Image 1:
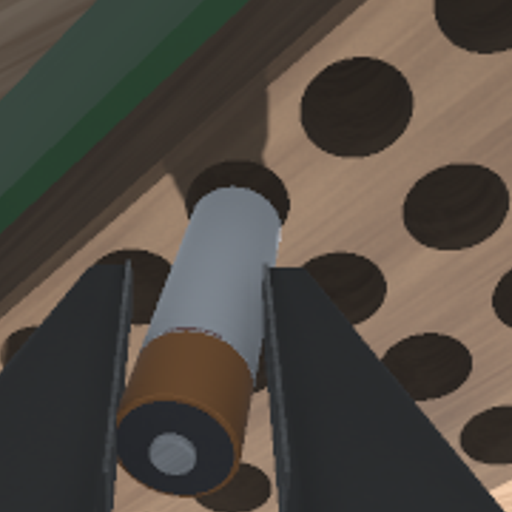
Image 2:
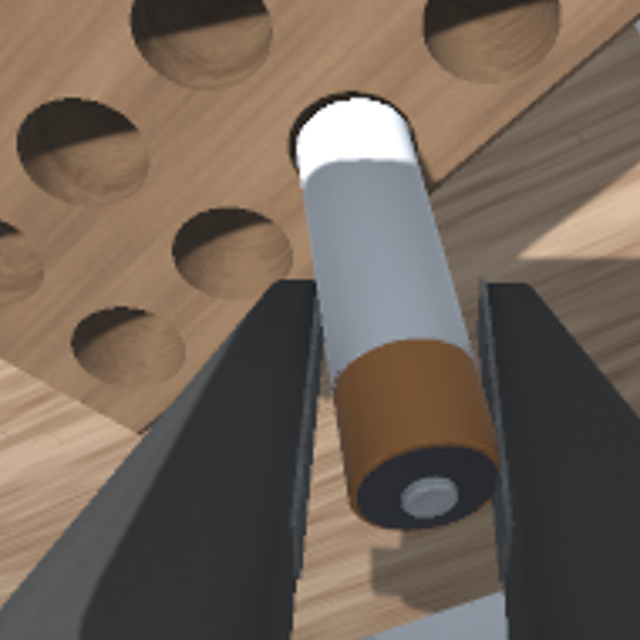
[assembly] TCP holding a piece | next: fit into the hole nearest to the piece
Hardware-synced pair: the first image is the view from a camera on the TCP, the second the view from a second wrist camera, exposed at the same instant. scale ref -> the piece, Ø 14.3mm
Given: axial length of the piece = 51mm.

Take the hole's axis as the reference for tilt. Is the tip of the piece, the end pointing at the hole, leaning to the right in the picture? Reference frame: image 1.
Yes
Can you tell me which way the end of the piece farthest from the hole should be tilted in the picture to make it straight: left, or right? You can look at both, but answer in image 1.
Right
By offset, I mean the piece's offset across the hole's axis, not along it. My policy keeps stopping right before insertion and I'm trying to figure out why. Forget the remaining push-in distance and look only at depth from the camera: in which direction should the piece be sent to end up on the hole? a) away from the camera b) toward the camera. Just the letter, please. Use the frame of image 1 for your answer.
b
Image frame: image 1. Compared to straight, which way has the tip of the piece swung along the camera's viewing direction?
Away from the camera
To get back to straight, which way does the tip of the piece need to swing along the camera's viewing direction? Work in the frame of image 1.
Toward the camera
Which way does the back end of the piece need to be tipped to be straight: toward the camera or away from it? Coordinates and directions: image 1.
The back end needs to be tipped away from the camera.
